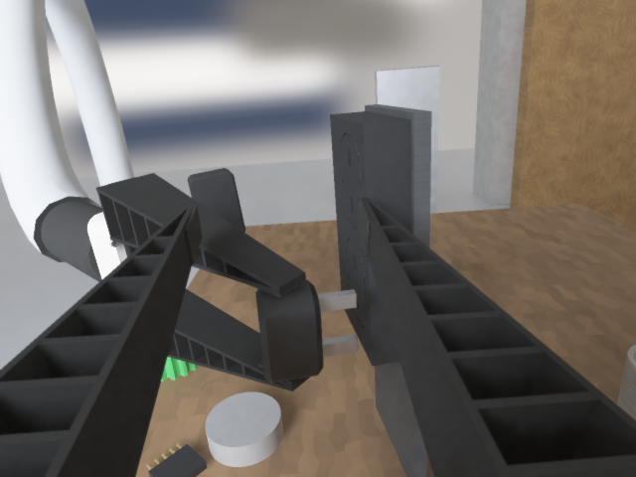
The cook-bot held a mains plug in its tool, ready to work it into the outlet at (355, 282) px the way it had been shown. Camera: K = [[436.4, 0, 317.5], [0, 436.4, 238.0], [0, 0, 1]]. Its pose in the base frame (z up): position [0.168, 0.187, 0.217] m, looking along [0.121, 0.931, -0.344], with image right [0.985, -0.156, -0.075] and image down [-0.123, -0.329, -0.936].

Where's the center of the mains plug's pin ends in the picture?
[356, 321]

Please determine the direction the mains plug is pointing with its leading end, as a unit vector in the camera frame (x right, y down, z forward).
[0.98, -0.11, 0.15]

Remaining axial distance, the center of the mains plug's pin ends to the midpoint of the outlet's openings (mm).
10.0 mm

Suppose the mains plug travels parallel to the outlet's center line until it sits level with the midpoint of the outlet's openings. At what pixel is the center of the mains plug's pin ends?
[379, 317]

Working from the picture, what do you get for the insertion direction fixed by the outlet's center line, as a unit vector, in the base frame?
[1.00, 0.02, 0.00]

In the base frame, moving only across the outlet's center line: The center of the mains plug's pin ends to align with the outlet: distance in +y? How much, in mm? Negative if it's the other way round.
38.8

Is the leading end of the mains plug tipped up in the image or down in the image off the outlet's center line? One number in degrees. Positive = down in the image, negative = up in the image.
1

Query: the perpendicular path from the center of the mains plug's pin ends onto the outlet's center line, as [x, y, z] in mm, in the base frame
[-0.9, 38.8, -1.4]

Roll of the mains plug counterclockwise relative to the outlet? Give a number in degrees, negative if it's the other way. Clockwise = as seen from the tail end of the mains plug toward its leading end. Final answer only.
-2

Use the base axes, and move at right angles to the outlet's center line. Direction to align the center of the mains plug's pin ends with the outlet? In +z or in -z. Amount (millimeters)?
-z, 1.4 mm

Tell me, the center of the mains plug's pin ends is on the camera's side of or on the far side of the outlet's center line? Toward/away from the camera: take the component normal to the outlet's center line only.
Camera's side

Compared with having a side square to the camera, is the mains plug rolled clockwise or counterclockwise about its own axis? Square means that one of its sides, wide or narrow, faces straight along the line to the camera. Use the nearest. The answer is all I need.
Clockwise

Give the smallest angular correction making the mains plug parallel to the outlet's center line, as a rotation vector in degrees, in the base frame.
[0, -1, 0]
